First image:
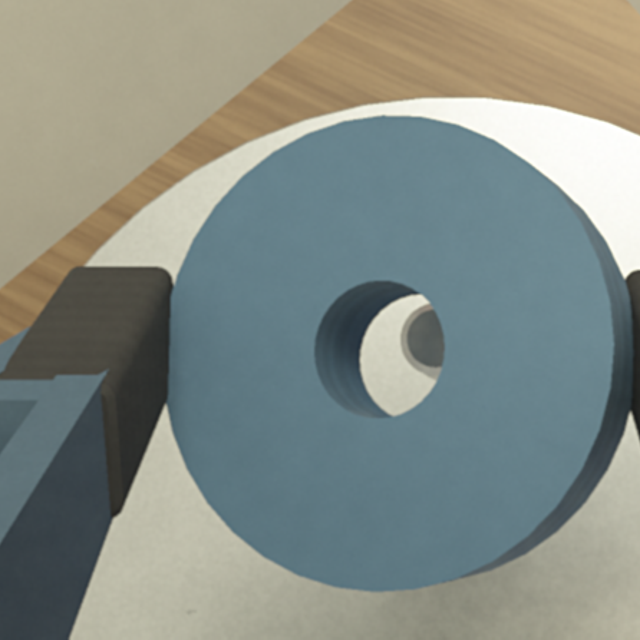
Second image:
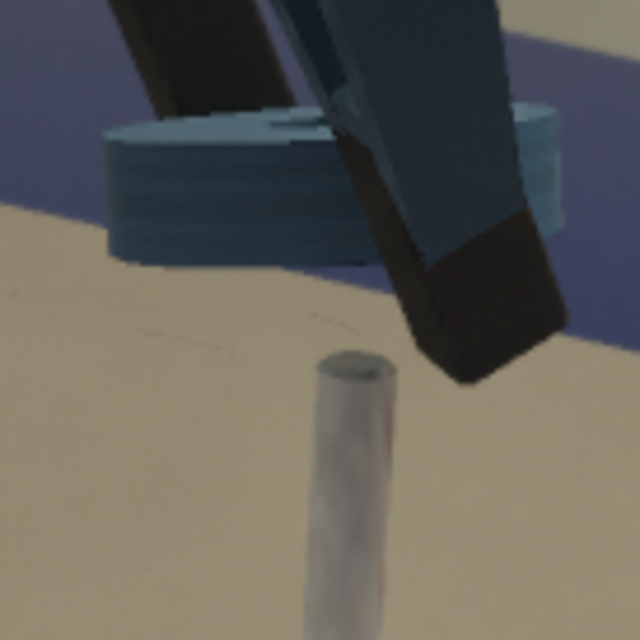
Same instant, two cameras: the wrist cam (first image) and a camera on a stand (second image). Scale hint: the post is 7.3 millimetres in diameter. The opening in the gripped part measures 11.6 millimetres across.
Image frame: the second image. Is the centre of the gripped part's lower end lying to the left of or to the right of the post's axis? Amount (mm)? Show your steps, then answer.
Leading end at (334,242), post at (357,360)
Gap along the axis ≈ 11.3 mm
Pushed straight on, it lands at (328,364)
Its miss has a component of 28.6 px to the left
Scale that way ≈ 11.24 px/mm
Offset = 28.6 / 11.24 = 2.5 mm
=> Left, 2.5 mm

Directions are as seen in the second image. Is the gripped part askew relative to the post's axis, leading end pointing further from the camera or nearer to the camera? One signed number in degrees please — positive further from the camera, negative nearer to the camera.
-9

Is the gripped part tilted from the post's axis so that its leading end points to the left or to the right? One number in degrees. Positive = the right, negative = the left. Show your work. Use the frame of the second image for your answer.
Leading end at (334,242)
10 mm back along its center line: (328,128)
If it were straight, that would be at (340,131)
The difference has a component of 11.9 px to the left
At about 11.47 px/mm, that's 11.9 / 11.47 = 1.0 mm
Its back end leans asin(1.0 / 10) = 6° that way, so its leading end points to the right
=> 6

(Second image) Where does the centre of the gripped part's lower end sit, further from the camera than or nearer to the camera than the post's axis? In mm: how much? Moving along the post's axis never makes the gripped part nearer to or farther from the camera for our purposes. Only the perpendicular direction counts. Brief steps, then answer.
Leading end at (334,242), post at (357,360)
Gap along the axis ≈ 11.3 mm
Pushed straight on, it lands at (328,364)
Its miss has a component of 5.1 px nearer to the camera
Scale that way ≈ 3.35 px/mm
Offset = 5.1 / 3.35 = 1.5 mm
=> Nearer, 1.5 mm

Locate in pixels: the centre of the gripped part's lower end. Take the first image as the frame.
(420,358)

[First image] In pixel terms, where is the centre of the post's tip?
(436,338)

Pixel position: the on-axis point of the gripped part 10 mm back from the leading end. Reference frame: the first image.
(381,349)

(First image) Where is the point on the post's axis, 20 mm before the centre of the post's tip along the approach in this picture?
(405,314)

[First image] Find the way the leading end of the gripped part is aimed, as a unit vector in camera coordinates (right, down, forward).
[0.25, 0.11, 0.96]

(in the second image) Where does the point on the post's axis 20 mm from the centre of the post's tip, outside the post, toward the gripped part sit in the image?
(369,142)

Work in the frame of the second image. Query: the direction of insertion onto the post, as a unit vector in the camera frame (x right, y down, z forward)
[-0.04, 0.95, 0.31]

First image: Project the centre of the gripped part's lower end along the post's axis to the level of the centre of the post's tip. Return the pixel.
(436,368)

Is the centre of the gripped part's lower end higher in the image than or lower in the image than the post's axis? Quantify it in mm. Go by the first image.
Lower, 3.0 mm

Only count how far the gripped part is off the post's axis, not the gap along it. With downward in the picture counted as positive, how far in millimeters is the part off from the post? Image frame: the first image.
+3.0 mm
